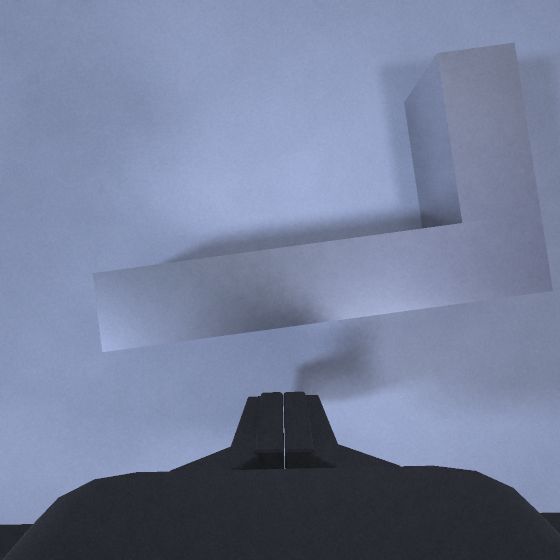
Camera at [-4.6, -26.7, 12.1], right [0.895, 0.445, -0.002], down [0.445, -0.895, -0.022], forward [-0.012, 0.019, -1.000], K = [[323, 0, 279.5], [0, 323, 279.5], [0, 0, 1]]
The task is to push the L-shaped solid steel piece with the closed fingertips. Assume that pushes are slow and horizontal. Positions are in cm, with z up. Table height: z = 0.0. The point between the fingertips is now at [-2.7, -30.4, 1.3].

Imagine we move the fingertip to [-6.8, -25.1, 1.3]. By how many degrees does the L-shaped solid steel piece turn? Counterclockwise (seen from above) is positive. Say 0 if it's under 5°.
-31

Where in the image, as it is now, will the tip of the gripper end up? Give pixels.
[242, 215]
